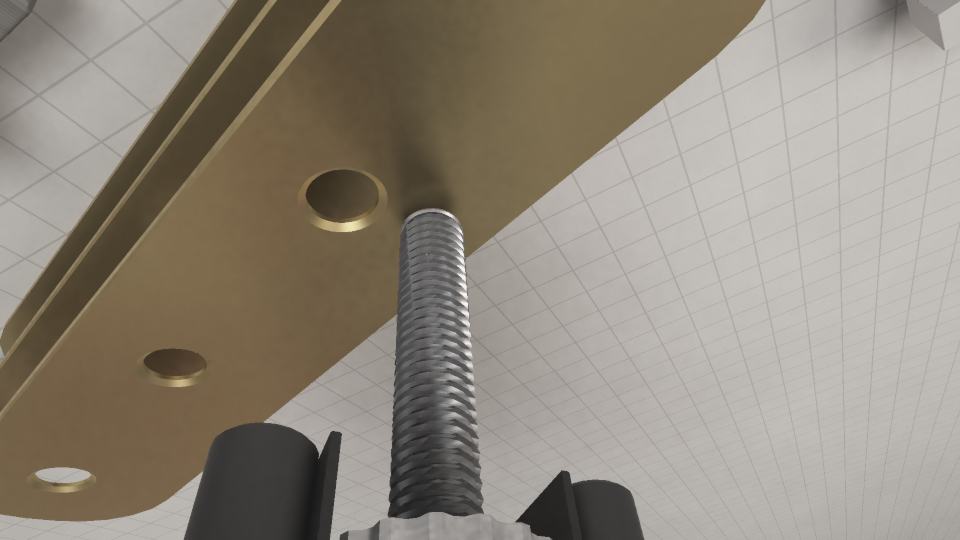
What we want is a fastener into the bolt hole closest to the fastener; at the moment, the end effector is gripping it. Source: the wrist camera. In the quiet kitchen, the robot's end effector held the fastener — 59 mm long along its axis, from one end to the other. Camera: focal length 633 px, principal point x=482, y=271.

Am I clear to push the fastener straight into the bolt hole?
No. Swing the fastener's back end 7° right and 9° to the far side, pivoting on its tip. Move the fastener 13 mm left and 7 mm to the near side. Then slide it straight in.
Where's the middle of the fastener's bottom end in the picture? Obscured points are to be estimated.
x=432, y=231
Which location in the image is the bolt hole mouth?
x=343, y=201
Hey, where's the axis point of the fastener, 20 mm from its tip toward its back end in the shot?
x=433, y=325
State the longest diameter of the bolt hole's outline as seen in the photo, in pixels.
74 px
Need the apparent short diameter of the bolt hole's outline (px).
53 px
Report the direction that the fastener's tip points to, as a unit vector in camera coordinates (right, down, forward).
[-0.07, -0.67, 0.74]
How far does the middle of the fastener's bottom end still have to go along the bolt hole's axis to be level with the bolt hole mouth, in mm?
2 mm
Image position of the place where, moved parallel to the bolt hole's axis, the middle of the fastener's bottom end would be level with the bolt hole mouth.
x=430, y=221
